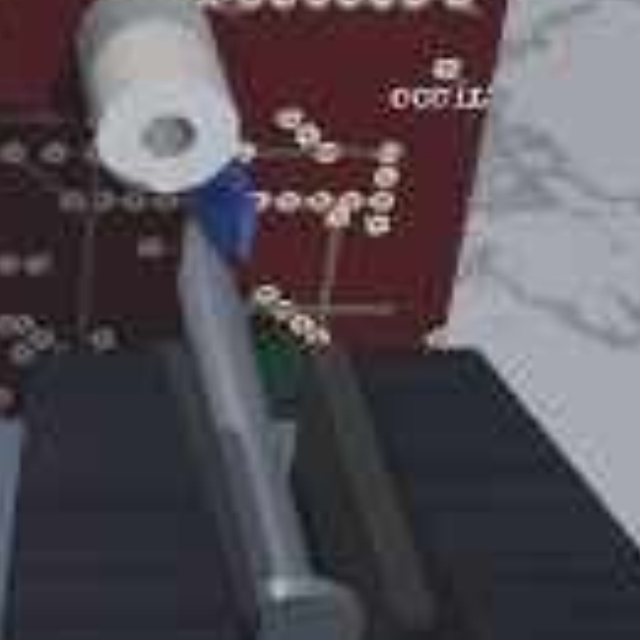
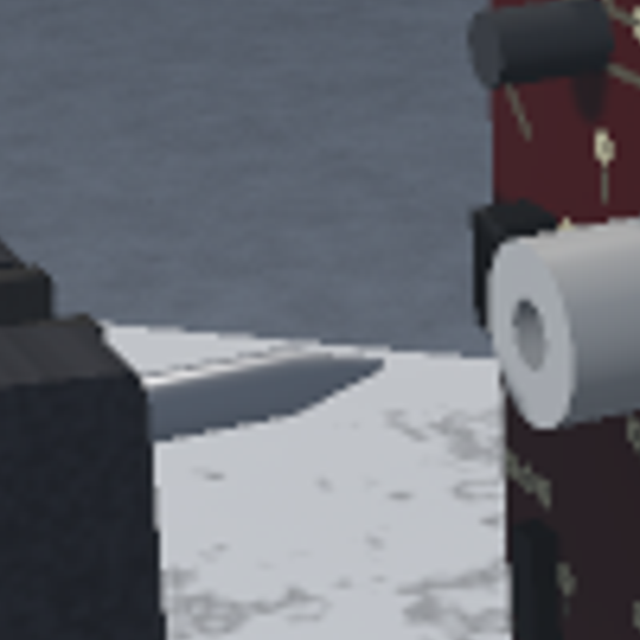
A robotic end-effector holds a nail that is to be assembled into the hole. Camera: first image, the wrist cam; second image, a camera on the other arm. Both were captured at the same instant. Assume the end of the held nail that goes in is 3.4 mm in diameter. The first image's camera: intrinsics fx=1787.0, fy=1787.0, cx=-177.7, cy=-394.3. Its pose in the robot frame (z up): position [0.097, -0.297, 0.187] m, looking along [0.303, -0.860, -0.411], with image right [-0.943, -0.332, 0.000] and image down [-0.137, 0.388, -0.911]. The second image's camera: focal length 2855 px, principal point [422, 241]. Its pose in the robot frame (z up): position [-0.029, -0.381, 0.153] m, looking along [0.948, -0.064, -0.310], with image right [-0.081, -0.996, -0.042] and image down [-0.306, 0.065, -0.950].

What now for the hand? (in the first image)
It's lined up and straight, so push it straight in.
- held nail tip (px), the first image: [190, 222]
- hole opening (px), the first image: [168, 136]
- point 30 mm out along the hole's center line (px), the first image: [267, 521]
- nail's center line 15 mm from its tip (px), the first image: [238, 415]
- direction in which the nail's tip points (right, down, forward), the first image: [0.00, -0.41, 0.91]
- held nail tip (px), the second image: [382, 363]
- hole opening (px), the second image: [529, 334]
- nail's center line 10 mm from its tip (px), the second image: [193, 400]
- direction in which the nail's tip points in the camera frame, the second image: [0.91, -0.16, 0.37]
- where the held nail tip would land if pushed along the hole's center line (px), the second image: [529, 335]
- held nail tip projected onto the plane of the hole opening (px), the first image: [168, 136]

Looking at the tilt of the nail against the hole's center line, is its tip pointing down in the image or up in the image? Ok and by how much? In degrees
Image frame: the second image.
0°

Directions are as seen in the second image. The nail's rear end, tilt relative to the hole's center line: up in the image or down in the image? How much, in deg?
0°
